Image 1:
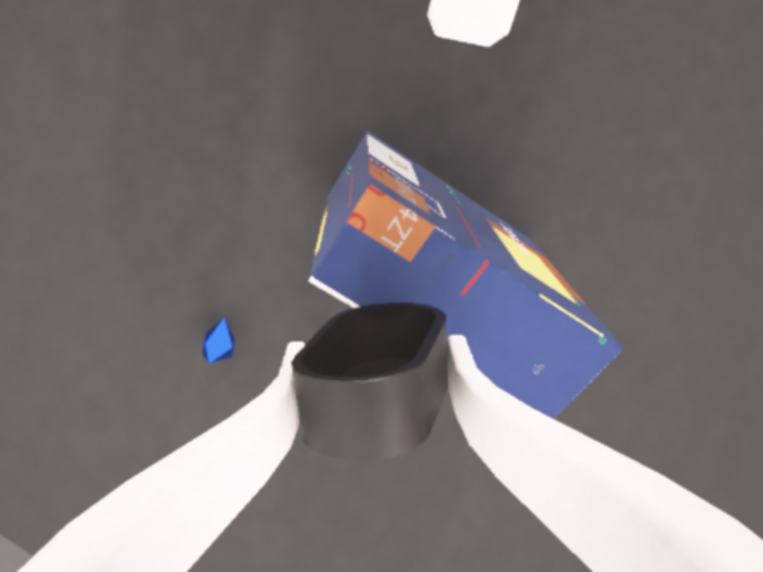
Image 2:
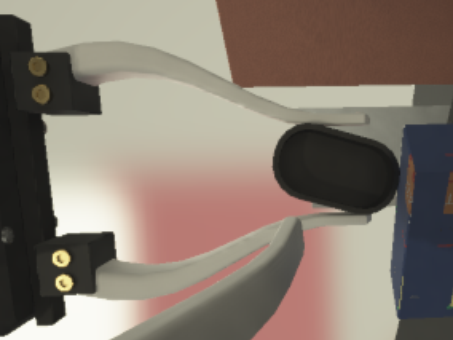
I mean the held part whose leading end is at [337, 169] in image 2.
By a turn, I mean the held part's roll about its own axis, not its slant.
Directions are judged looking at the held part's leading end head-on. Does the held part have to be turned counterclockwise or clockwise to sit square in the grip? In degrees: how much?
16.1° counterclockwise

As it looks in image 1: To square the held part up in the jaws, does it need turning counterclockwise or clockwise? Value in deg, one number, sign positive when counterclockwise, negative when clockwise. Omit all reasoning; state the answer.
16.1

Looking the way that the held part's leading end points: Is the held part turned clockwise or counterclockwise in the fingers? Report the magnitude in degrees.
16.1° counterclockwise

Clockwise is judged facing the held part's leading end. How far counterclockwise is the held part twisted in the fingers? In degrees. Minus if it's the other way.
-16.1
